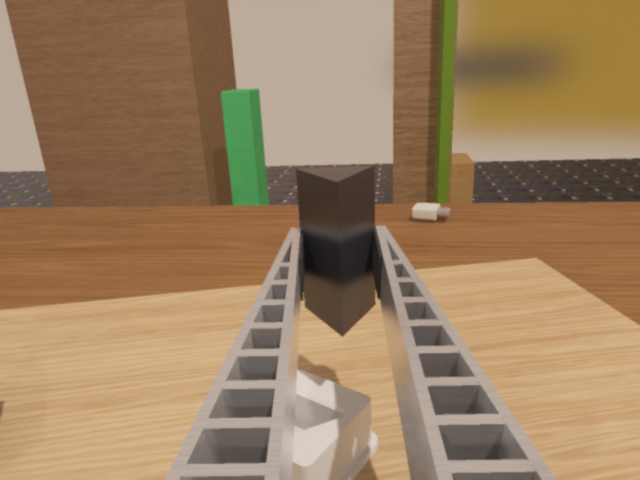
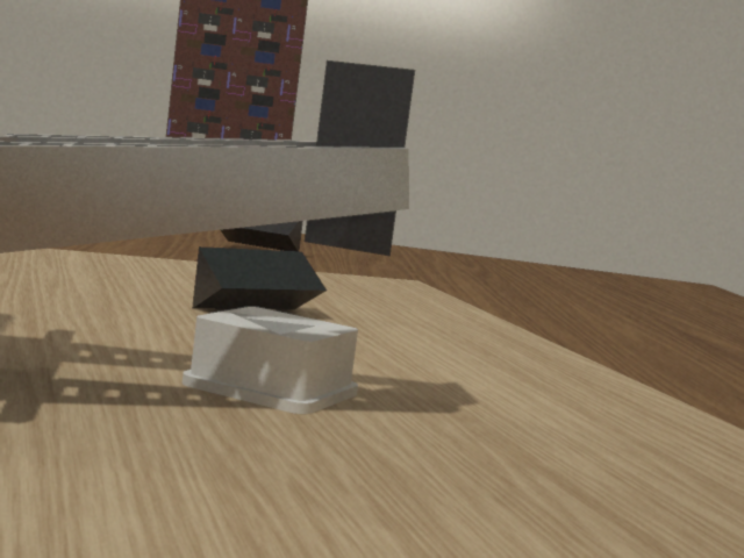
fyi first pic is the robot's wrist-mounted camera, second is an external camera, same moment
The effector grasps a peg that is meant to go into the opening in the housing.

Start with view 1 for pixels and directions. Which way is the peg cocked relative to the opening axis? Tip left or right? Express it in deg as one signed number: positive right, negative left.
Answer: 0

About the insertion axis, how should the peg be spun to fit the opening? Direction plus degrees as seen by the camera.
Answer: CW 35°

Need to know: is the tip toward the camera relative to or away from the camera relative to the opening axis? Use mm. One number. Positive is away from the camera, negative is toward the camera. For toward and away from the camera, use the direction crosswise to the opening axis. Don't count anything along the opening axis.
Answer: 15.9

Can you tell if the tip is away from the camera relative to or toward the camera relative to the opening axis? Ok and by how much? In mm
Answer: 15.9 mm away

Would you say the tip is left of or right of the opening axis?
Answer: Right

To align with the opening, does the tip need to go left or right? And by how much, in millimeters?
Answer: 14.5 mm left
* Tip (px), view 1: (340, 315)
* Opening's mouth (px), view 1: (301, 411)
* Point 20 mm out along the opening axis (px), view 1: (297, 357)
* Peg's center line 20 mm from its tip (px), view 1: (338, 259)
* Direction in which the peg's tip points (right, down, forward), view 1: [0.05, 0.94, 0.34]
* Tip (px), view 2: (355, 247)
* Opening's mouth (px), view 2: (279, 323)
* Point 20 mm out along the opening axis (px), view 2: (287, 253)
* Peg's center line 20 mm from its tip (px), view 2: (365, 173)
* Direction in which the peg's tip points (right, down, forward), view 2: [-0.13, 0.98, 0.13]
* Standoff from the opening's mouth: 25.1 mm
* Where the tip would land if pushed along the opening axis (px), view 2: (343, 338)
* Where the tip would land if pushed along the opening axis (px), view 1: (343, 379)
